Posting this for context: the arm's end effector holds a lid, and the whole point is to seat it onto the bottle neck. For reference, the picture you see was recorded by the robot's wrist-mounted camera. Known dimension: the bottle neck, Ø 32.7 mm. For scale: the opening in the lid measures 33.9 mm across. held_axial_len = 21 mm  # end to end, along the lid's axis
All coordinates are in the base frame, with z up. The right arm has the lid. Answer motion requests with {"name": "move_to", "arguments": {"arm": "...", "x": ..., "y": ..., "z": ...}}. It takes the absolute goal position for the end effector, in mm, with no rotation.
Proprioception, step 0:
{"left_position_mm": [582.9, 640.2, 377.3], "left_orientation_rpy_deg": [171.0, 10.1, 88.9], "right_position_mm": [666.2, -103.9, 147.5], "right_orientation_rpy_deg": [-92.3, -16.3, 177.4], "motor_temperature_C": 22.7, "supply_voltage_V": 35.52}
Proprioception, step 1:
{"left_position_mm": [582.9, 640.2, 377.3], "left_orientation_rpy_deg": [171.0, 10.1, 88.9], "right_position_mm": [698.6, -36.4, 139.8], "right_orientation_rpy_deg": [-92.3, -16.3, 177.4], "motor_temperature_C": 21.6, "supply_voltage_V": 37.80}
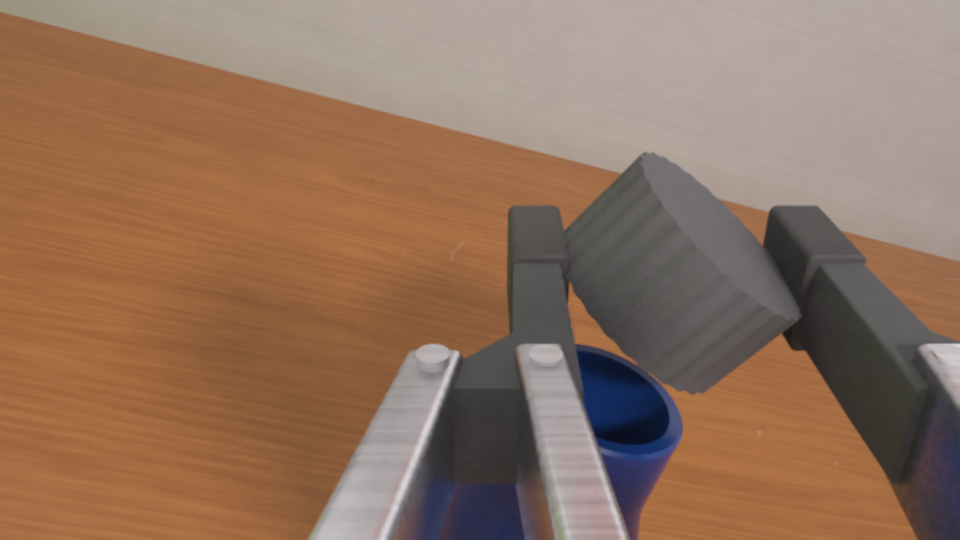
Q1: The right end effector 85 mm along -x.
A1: {"name": "move_to", "arguments": {"arm": "right", "x": 613.6, "y": -36.4, "z": 139.8}}

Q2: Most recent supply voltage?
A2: 37.80 V

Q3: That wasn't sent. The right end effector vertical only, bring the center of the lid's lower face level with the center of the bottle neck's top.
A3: {"name": "move_to", "arguments": {"arm": "right", "x": 698.6, "y": -36.4, "z": 122.1}}
